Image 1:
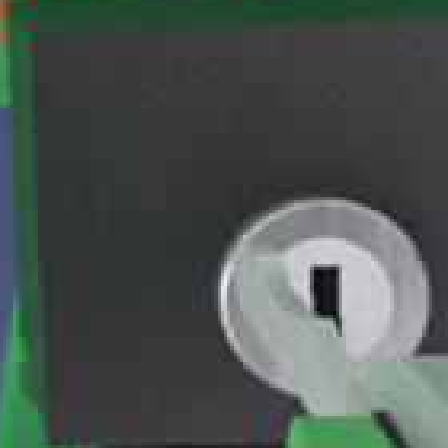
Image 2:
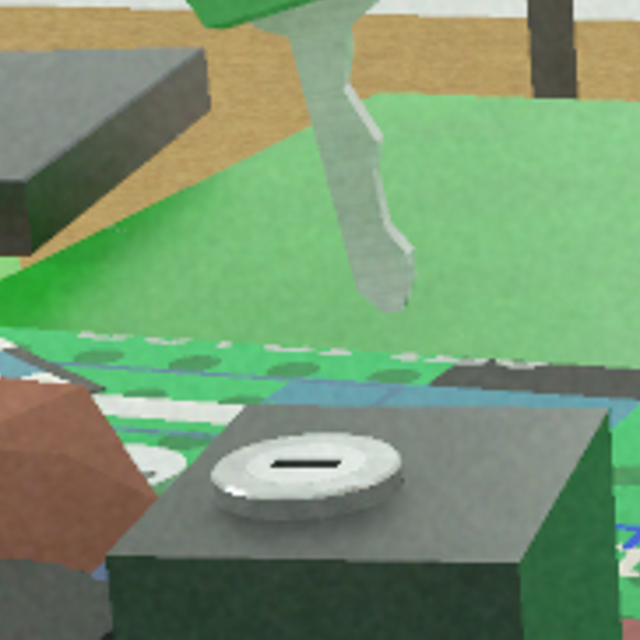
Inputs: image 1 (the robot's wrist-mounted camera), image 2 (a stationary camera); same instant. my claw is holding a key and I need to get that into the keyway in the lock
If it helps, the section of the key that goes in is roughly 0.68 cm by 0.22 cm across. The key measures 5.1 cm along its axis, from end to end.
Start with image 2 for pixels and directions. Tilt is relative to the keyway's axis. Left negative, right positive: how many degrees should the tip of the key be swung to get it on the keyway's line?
-10°

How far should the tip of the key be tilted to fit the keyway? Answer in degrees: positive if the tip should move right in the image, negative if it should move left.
-10°

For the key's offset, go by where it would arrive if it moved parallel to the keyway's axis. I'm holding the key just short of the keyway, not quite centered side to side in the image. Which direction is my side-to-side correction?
Leftward.

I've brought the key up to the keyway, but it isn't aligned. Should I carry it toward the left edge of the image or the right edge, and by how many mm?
The left edge, 10.9 mm

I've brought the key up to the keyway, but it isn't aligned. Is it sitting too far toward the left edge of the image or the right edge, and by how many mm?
The right edge, 10.9 mm

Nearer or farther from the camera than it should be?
farther

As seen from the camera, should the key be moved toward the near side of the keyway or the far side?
near

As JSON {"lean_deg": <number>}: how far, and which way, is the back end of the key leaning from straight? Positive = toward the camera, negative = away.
{"lean_deg": 2}

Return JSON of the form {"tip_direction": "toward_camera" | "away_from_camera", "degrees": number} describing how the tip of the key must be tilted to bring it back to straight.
{"tip_direction": "toward_camera", "degrees": 2}
